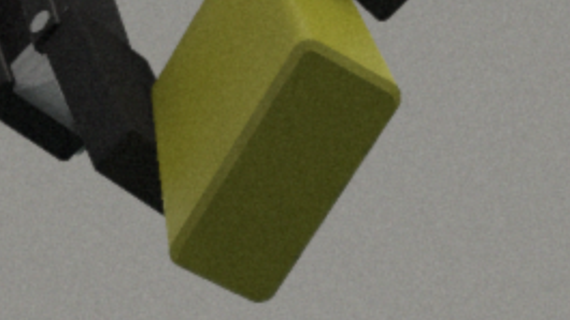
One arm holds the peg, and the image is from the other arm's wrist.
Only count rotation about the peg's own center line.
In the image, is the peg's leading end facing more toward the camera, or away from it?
Toward
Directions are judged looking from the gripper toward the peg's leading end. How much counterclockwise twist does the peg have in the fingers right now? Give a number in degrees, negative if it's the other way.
-14
